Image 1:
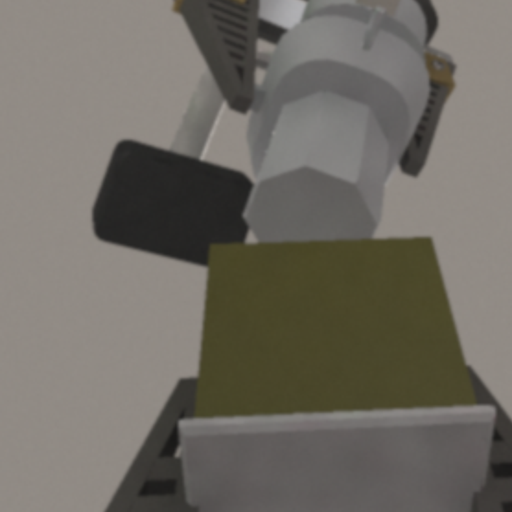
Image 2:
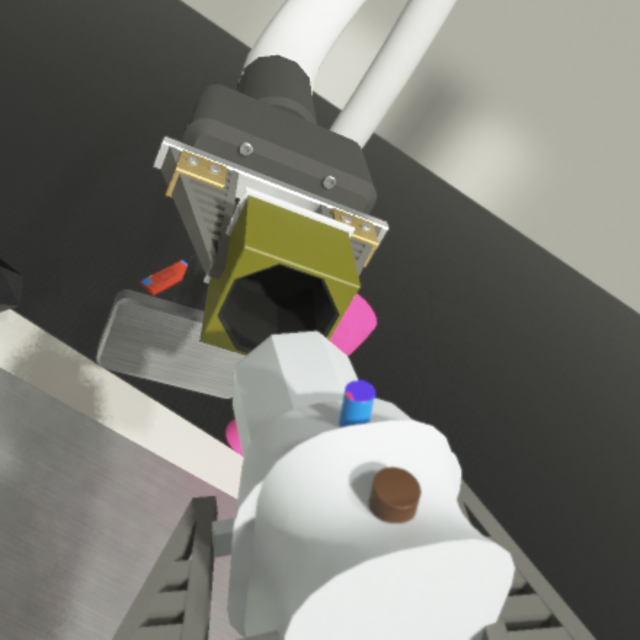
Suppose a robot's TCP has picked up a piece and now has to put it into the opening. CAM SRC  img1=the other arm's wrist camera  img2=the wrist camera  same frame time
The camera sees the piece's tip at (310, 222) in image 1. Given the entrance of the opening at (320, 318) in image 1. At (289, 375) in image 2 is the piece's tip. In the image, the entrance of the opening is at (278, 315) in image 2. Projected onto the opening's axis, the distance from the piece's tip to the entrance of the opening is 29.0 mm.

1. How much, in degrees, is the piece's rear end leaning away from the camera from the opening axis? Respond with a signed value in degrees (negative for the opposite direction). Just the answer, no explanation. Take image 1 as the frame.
+4

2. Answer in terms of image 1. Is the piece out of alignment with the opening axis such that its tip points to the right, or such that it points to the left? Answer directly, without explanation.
left

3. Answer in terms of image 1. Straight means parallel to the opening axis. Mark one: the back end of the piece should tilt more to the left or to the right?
left

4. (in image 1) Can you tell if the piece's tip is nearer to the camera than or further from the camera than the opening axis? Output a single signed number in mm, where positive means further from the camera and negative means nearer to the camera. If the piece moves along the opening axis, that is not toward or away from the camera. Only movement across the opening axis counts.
+6

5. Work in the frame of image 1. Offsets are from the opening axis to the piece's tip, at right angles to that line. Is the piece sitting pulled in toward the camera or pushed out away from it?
Pushed out away from the camera, 6 mm.
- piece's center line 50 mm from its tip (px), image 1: (339, 97)
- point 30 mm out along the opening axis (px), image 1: (310, 196)
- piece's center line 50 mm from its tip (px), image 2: (359, 598)
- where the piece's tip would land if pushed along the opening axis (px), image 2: (286, 299)
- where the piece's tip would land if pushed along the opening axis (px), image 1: (319, 343)
